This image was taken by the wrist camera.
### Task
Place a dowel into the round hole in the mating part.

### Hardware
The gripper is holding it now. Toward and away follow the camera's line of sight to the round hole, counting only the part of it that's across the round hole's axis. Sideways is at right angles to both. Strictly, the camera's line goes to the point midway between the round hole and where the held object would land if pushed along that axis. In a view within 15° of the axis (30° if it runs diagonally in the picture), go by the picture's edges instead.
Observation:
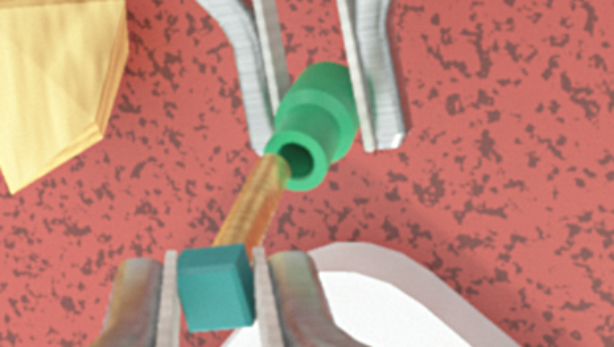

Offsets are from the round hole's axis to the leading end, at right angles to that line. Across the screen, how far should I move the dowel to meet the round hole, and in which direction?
1.9 mm to the right
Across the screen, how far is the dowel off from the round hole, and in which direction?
1.9 mm to the left
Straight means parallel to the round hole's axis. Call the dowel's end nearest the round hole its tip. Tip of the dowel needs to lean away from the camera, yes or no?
No
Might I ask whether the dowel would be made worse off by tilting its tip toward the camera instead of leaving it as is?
No
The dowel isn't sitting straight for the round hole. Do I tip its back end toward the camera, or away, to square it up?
Away
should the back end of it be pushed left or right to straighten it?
left
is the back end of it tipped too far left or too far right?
right
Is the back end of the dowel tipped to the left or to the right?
right
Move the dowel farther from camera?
No
